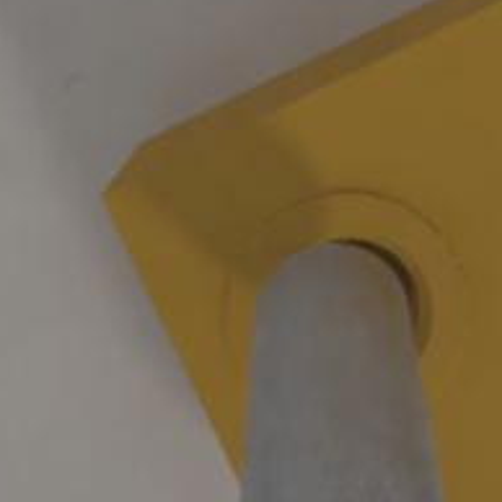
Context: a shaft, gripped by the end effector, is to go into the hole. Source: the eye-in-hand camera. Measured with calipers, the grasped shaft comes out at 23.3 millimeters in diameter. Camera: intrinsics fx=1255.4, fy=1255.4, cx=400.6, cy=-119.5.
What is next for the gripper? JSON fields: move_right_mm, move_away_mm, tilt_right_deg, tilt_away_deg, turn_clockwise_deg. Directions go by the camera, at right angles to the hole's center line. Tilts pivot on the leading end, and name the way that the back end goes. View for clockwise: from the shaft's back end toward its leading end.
{"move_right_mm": 2.8, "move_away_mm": 5.3, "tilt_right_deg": -1, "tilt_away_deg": -8, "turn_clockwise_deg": 0}

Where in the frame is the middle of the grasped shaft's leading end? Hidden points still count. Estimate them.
(330, 310)

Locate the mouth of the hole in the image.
(348, 314)

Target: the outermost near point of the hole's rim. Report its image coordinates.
(346, 242)

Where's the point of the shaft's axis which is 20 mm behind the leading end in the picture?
(334, 378)

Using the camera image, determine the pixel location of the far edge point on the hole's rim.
(351, 387)

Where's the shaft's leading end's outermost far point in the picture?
(332, 370)

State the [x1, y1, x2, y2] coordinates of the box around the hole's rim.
[276, 242, 420, 387]

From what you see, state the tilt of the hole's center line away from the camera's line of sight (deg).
18

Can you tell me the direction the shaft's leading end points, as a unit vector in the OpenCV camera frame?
[-0.08, -0.13, 0.99]

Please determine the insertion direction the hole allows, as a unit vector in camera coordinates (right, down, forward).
[-0.06, 0.01, 1.00]

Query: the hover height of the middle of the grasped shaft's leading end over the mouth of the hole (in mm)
14

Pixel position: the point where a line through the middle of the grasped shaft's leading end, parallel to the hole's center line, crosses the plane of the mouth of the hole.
(330, 282)

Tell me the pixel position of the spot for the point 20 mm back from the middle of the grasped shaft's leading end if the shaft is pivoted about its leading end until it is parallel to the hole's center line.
(331, 358)
